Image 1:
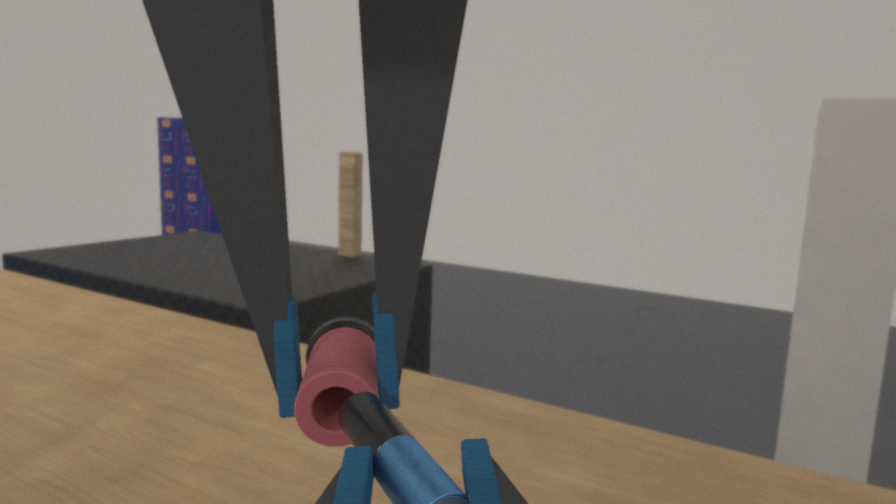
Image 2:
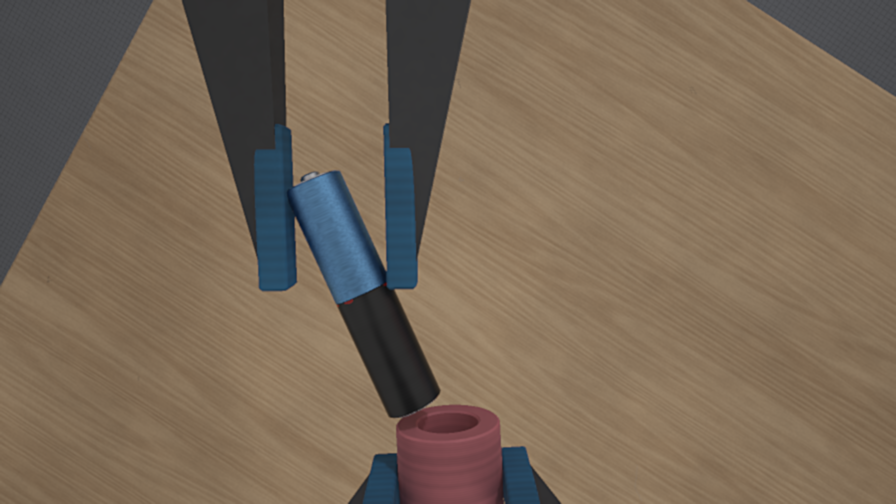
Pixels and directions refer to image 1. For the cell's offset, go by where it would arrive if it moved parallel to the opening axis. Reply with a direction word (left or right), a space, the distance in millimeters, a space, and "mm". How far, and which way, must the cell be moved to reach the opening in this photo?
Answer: left 5.5 mm
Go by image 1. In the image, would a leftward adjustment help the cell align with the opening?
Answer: Yes
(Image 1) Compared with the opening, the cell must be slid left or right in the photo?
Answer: Left
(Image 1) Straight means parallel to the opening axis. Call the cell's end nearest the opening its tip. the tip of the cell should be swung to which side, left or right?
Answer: right
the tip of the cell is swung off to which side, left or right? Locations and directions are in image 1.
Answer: left
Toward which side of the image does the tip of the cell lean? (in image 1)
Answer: Left
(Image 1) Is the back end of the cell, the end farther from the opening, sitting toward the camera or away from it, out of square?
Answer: Toward the camera
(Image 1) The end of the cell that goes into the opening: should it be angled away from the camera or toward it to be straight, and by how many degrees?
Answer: Toward the camera, 4°
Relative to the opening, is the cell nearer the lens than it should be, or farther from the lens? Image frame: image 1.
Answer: Nearer
